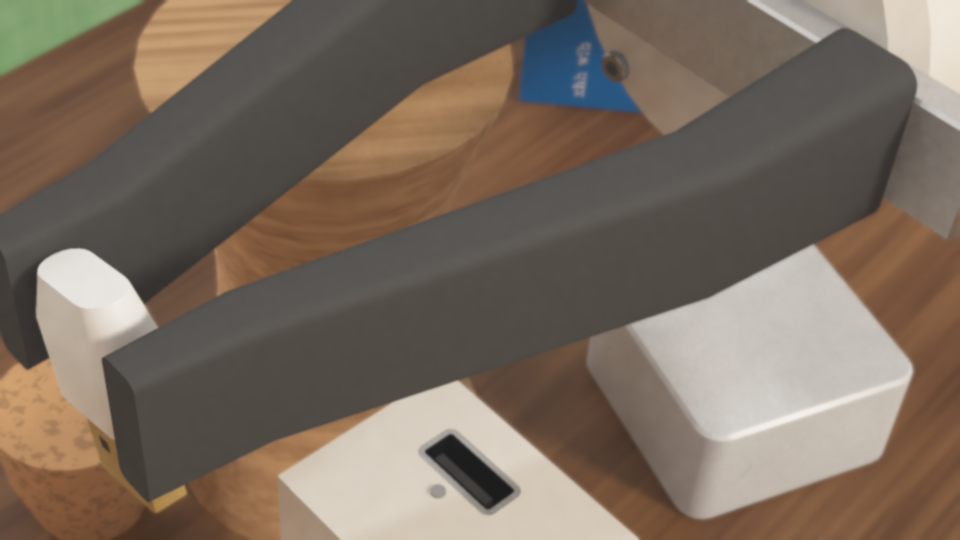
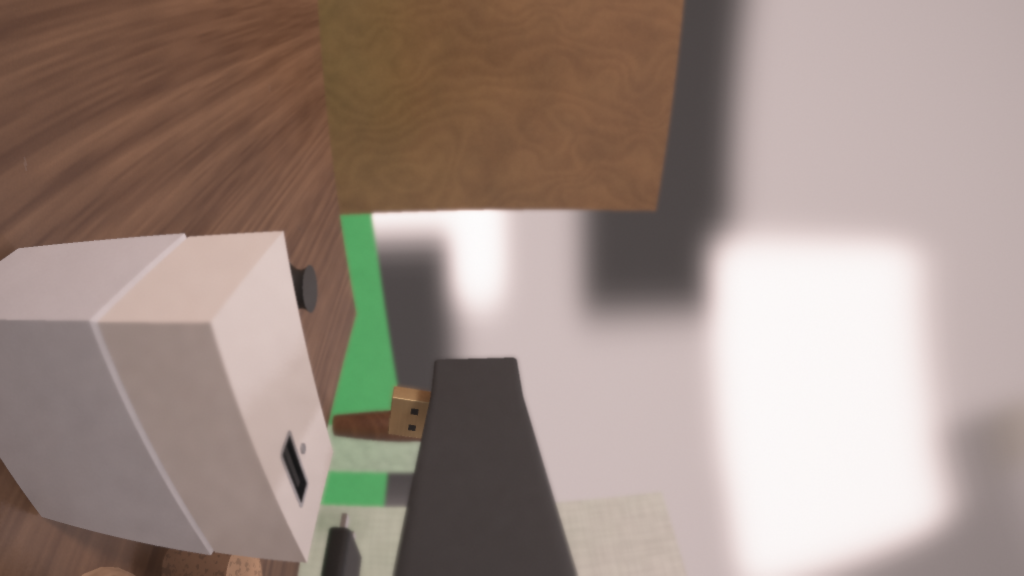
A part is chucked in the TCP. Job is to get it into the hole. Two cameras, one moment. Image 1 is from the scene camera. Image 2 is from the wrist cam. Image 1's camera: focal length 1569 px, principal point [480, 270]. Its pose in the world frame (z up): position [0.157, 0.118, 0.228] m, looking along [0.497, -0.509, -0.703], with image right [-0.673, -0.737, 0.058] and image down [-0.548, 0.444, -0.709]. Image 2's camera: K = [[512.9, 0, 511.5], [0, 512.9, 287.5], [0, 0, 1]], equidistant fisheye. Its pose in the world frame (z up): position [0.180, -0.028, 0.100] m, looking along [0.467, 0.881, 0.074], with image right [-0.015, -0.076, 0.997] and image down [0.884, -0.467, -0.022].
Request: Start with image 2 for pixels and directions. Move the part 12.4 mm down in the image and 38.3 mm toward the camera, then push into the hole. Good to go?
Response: Not yet. Swing the part's back end 9 deg up in the image and 9 deg toward the camera, pivoting on its tip. Then make that move, and guide it straight in.
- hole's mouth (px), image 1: [469, 471]
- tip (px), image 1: [144, 480]
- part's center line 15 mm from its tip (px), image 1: [114, 382]
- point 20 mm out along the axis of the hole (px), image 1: [477, 367]
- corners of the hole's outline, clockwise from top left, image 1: [422, 451], [451, 432], [516, 491], [487, 511]
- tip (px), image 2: [390, 410]
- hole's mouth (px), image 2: [295, 470]
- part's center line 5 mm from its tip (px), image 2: [411, 413]
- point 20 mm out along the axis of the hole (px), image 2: [411, 473]
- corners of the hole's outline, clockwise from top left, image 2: [289, 433], [306, 483], [301, 504], [281, 455]
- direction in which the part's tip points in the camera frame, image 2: [-0.97, -0.17, -0.18]
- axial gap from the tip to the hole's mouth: 10.3 mm
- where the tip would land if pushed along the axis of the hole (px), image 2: [348, 409]
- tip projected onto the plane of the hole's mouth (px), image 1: [151, 532]

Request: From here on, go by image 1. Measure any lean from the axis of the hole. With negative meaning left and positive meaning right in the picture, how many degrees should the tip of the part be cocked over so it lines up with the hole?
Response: -8°

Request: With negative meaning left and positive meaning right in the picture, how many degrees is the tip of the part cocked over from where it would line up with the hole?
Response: 8°

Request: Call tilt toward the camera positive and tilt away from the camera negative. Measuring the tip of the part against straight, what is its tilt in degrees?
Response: +10°

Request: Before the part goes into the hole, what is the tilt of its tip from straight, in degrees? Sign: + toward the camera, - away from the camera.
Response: +10°
